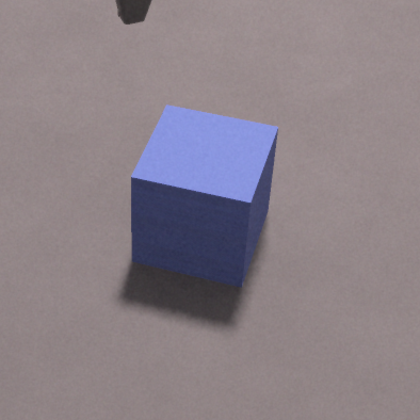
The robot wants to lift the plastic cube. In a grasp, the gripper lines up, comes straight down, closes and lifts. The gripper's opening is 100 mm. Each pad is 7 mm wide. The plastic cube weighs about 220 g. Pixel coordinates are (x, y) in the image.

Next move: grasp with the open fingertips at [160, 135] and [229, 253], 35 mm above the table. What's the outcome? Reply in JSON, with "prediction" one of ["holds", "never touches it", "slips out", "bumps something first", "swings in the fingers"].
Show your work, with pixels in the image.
Way in: clear.
The fingers overlap it by 27 mm from their tips.
Width at the pads: 82 mm
Once gripped, the pads press on it about 15° from head-on.
Weight: about 220 g
Center of mass: [203, 195], 10 mm horizontally from the middle of where it's gripped
The pads can hold that.
Answer: {"prediction": "holds"}
